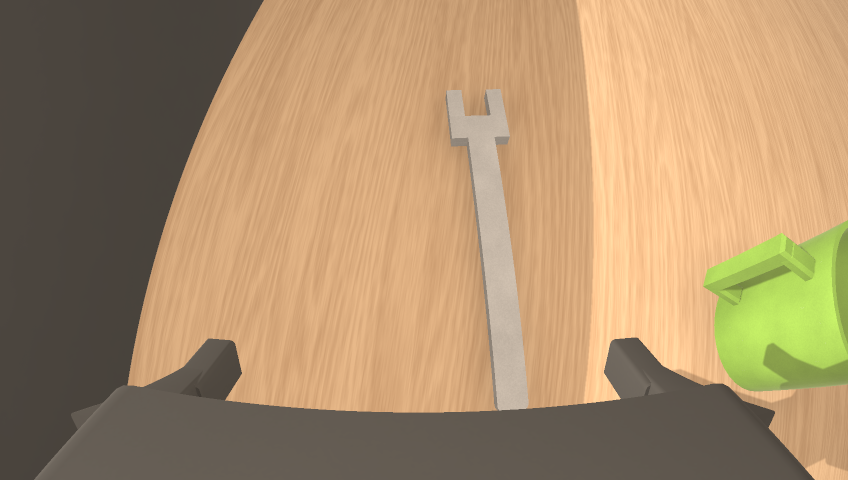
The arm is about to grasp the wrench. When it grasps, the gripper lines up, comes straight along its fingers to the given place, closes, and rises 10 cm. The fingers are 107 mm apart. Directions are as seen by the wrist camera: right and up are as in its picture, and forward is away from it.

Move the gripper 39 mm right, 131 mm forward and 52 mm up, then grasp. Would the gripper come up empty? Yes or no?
No

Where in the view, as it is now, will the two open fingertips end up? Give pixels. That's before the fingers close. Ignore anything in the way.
(398, 209) and (575, 210)

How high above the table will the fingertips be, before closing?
5 mm

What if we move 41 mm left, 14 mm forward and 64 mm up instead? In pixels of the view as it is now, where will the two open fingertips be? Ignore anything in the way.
(155, 155) and (464, 141)

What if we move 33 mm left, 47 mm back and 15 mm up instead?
(35, 324) and (545, 355)

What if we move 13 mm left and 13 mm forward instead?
(221, 344) and (552, 348)

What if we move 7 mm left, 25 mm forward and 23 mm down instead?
(254, 398) and (553, 400)

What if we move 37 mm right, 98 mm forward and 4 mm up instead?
(391, 300) and (594, 296)

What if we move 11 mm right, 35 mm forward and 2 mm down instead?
(305, 338) and (594, 335)

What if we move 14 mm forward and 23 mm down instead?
(262, 410) and (583, 409)
